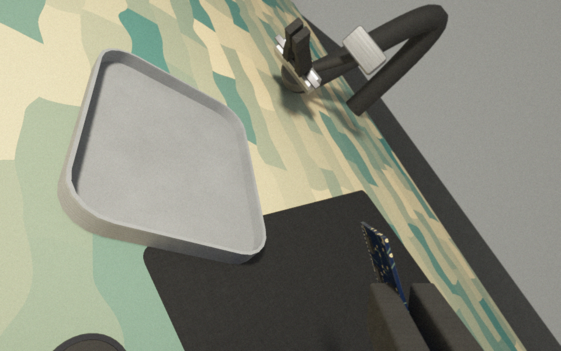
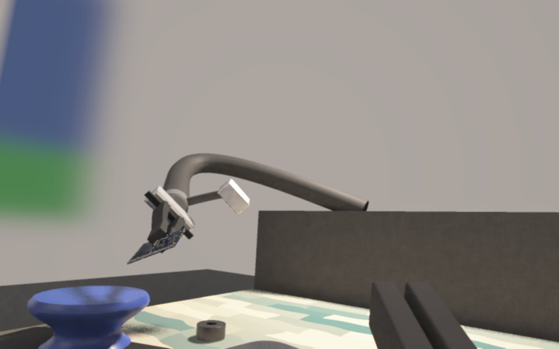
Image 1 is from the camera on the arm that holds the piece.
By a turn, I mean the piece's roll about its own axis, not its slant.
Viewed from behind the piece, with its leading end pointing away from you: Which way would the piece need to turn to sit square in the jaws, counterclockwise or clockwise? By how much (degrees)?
Clockwise, 16.2°
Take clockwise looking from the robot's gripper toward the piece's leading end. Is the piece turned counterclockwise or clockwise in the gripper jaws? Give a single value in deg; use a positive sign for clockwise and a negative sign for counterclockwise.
-16.2
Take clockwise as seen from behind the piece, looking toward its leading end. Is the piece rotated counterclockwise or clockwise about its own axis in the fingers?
Counterclockwise
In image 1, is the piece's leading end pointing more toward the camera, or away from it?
Away
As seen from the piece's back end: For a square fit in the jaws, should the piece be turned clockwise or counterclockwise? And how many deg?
Clockwise, 16.2°
